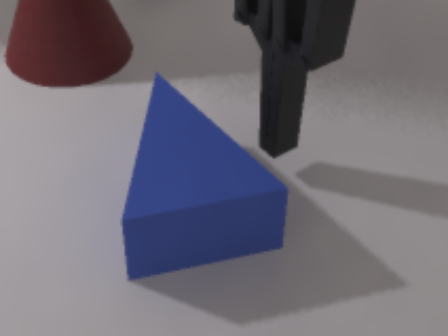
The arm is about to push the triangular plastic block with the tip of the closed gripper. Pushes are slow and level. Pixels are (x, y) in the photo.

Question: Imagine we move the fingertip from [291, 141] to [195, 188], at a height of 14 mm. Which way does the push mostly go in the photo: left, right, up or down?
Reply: left

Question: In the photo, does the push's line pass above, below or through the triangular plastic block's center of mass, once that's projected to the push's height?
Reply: Through it

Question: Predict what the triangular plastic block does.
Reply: It slides along with almost no turn.
